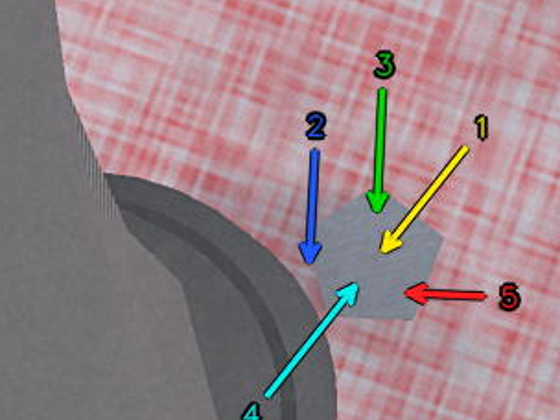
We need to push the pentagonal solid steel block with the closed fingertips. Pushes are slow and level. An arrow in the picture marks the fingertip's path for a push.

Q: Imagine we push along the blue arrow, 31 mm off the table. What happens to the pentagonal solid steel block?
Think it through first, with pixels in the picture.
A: The push goes from (315, 151) to (309, 260).
In the picture, it goes mostly down.
The center of mass is at (374, 261).
The push's line passes left of the center of mass.
Pushing down, left of the center of mass, turns it counterclockwise.
Answer: It slides, and turns counterclockwise by about 40° (seen from above).
